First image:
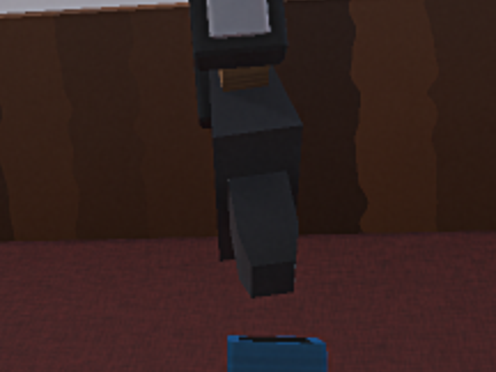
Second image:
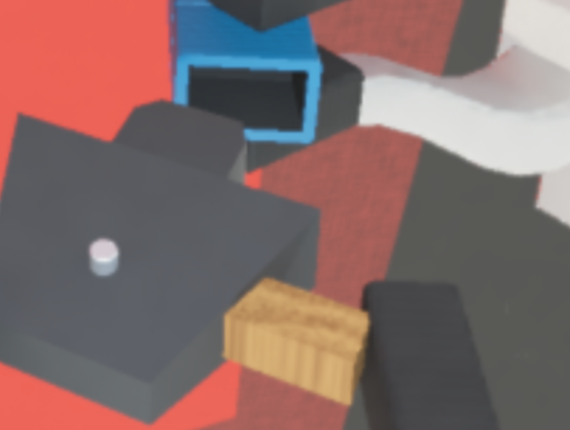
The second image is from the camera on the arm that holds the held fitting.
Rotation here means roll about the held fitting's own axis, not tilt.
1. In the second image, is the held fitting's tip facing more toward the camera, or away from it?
Away

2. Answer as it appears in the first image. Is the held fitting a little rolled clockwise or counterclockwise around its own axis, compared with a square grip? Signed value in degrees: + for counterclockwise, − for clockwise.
-2
